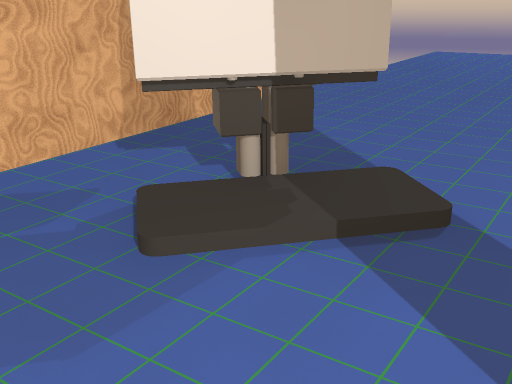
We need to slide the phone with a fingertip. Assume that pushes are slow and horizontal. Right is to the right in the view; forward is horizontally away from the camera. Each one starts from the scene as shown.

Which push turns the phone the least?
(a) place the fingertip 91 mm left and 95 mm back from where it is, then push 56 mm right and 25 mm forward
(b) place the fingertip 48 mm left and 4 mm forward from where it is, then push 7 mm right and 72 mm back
(a)

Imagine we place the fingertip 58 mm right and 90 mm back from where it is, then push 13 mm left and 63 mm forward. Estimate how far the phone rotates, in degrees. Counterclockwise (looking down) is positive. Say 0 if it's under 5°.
37

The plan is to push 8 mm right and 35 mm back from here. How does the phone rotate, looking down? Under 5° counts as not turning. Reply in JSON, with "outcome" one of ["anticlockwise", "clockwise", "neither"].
{"outcome": "neither"}

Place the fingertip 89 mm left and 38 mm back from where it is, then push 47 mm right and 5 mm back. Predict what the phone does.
It slides along with almost no turn.

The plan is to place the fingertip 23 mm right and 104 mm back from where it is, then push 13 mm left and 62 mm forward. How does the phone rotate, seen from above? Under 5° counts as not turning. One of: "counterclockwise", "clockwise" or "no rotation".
no rotation

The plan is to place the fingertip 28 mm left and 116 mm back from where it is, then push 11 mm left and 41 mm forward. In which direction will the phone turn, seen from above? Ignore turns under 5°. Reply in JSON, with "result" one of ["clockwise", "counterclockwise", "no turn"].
{"result": "clockwise"}

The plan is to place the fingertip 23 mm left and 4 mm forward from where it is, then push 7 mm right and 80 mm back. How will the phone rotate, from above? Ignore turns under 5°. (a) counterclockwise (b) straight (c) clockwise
a

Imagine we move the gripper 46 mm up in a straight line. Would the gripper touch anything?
No.

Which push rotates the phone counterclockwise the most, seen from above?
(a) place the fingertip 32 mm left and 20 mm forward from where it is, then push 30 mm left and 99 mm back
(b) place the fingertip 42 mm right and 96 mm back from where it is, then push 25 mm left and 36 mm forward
(a)

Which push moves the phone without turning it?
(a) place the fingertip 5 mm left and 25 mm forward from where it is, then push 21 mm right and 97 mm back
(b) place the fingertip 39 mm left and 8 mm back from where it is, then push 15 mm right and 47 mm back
(a)
